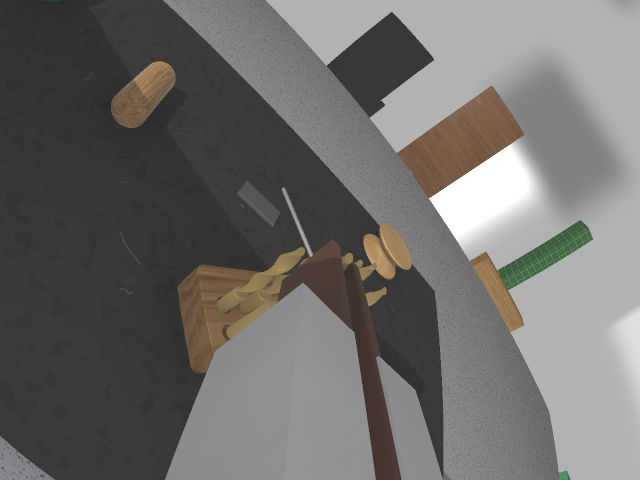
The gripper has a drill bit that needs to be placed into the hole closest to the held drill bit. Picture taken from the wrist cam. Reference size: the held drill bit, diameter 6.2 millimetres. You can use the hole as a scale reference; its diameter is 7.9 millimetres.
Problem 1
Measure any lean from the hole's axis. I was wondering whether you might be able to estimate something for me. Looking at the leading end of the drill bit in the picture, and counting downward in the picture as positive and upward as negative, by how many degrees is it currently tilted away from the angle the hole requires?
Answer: +2°

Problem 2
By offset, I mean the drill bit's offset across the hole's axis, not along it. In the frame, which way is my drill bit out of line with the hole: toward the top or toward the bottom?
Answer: bottom

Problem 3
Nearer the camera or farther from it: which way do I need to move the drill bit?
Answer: Farther from it.

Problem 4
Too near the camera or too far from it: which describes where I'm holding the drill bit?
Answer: Too near the camera.
